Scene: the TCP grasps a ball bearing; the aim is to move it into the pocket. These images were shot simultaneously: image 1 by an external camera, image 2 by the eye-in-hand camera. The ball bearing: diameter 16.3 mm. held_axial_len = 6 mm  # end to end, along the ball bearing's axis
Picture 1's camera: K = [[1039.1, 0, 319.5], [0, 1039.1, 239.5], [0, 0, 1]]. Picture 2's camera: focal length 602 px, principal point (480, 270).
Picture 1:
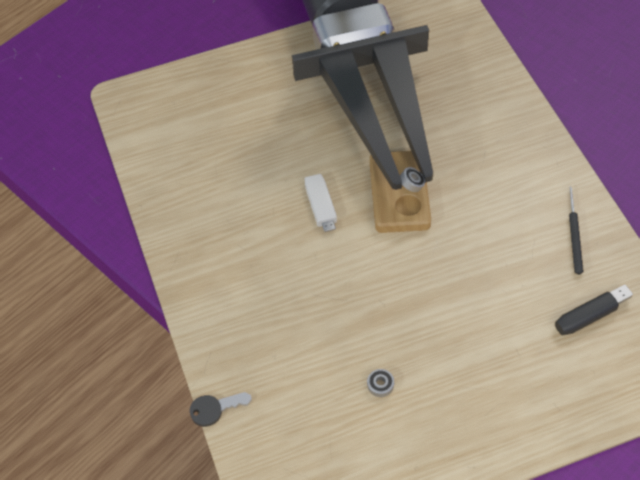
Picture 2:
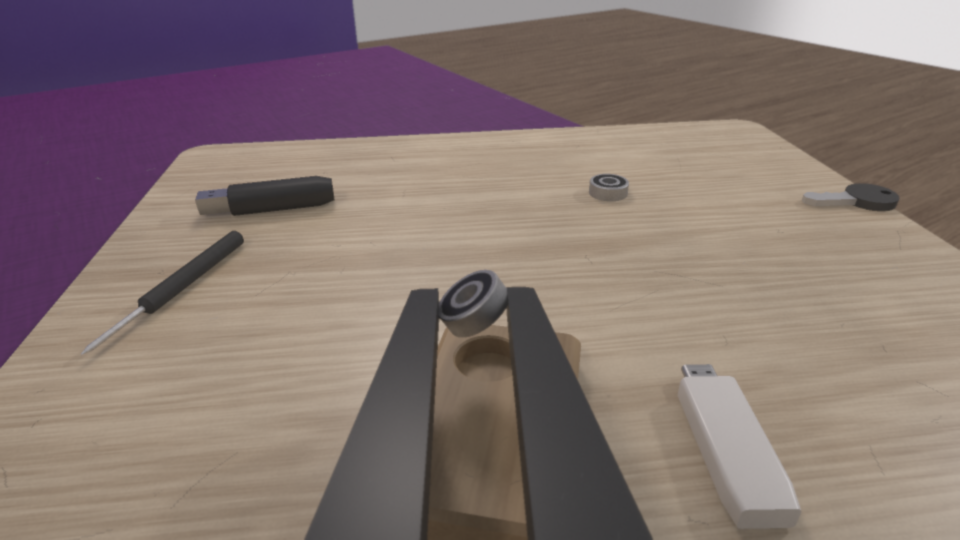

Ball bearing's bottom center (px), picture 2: (479, 311)
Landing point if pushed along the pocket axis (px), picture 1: (409, 198)
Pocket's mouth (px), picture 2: (488, 357)
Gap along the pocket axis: 17.9 mm
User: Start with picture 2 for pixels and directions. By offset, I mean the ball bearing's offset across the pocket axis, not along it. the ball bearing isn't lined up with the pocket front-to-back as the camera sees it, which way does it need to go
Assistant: back, away from the camera
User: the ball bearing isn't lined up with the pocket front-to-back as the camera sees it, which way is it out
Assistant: forward, toward the camera
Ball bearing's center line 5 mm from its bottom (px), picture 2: (467, 295)
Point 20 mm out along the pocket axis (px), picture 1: (409, 186)
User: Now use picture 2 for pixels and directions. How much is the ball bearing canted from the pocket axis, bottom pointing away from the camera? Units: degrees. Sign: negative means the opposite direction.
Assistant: 0
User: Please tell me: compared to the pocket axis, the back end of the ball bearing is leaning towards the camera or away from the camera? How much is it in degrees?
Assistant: 0 degrees
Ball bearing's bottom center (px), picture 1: (410, 182)
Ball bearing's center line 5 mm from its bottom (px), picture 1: (414, 177)
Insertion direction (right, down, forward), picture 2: [0.01, 0.85, 0.53]
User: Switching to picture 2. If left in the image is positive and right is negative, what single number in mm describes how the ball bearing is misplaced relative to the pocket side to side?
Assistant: +2.0 mm
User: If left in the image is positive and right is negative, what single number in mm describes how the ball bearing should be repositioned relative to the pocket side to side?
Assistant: -2.0 mm
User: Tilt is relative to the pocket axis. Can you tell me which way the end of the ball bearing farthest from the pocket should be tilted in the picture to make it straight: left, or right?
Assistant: Right
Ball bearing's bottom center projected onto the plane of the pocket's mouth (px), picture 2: (480, 370)
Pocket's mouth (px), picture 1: (408, 204)
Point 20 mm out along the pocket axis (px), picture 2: (488, 291)
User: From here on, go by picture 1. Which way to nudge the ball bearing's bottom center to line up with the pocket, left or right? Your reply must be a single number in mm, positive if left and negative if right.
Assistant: 0.3
